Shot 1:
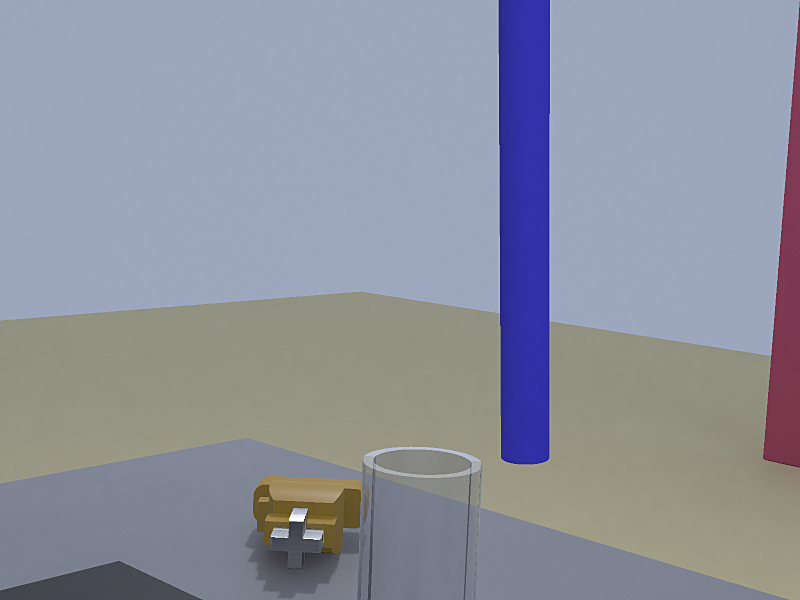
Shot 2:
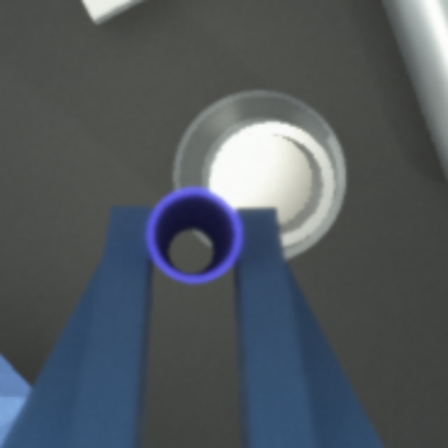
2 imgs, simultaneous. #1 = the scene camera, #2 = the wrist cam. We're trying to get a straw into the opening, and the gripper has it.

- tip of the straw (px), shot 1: (525, 457)
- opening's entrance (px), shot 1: (422, 461)
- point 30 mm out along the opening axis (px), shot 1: (430, 294)
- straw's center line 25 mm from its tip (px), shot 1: (524, 317)
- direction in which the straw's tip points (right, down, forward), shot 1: [0.02, 0.99, 0.17]
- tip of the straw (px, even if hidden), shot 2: (191, 251)
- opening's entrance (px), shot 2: (272, 184)
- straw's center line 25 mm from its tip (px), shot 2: (191, 250)
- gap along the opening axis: 2.4 mm
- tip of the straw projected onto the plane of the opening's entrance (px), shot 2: (191, 250)
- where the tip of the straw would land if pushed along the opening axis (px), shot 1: (524, 470)
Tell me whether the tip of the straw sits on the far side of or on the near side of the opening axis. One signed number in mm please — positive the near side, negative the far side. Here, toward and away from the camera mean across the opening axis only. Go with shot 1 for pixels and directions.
2.2
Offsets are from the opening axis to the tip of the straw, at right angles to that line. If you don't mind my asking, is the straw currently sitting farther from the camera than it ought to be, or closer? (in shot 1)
closer
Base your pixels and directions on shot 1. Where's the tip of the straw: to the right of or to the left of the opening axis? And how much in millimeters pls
right, 18.0 mm
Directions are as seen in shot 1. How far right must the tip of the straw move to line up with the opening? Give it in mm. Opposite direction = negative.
-18.0
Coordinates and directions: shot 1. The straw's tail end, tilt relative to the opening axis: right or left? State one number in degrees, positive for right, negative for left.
-3
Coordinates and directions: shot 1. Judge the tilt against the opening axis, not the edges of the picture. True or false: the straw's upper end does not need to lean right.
false
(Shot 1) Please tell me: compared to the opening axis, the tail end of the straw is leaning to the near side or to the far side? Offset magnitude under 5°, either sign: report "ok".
ok
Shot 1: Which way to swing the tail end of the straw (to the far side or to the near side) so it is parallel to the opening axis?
far side
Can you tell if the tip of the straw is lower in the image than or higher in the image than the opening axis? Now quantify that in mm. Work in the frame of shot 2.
lower, 11.4 mm
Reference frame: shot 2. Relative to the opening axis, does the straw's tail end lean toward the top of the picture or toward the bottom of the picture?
up
